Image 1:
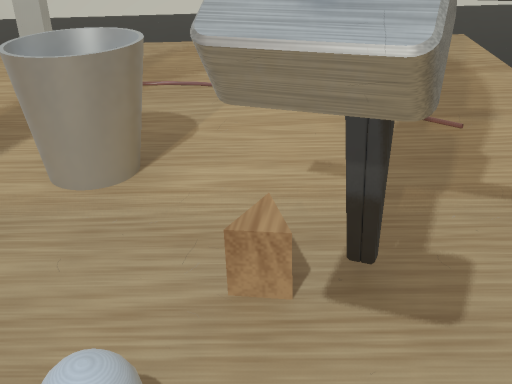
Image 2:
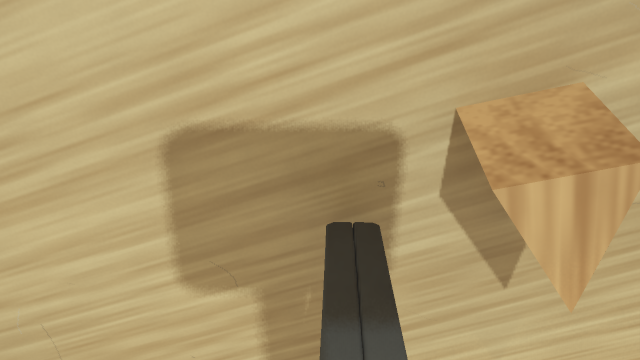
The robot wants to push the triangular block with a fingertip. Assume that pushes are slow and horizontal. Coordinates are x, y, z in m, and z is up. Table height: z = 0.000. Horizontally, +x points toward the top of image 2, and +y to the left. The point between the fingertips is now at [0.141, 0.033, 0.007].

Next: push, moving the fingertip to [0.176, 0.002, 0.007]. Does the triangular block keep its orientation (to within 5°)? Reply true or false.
false

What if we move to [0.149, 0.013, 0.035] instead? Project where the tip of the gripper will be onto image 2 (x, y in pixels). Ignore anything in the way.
[448, 283]

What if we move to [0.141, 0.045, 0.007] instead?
[308, 231]

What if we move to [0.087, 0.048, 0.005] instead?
[300, 358]

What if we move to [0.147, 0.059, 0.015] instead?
[251, 233]
